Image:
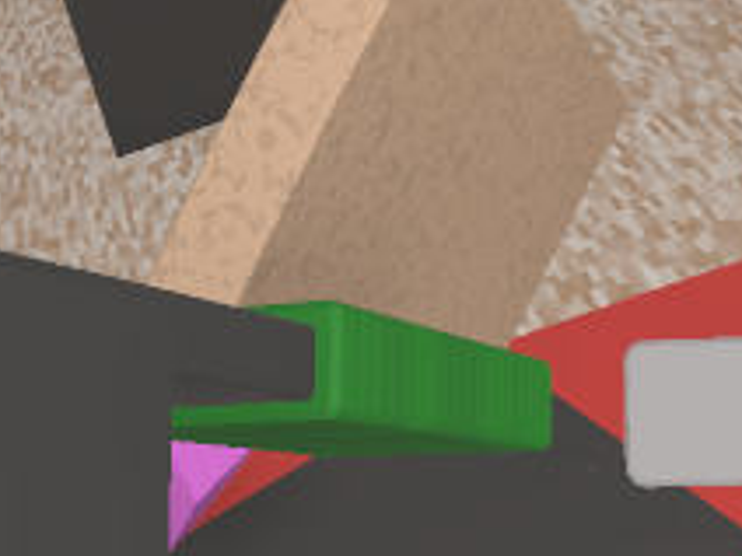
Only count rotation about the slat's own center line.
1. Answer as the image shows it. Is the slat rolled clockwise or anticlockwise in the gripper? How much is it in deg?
clockwise, 27 degrees
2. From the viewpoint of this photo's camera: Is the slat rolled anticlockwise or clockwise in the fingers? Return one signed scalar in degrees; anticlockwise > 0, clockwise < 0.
-27
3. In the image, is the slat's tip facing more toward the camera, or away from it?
away
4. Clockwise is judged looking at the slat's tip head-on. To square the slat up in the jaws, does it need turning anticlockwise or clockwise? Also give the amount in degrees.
clockwise, 27 degrees
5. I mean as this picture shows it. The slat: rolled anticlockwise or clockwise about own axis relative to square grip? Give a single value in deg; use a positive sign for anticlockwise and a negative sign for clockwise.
-27
